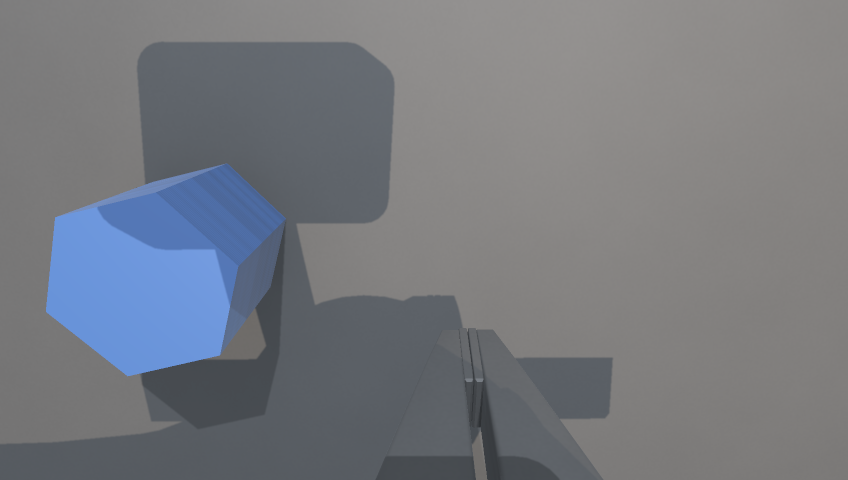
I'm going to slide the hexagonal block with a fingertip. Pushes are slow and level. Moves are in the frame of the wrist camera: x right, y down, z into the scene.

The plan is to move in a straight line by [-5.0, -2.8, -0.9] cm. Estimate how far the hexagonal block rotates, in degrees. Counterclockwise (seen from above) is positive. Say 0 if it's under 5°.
25

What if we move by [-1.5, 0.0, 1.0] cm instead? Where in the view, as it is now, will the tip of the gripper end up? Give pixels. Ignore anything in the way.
[399, 341]
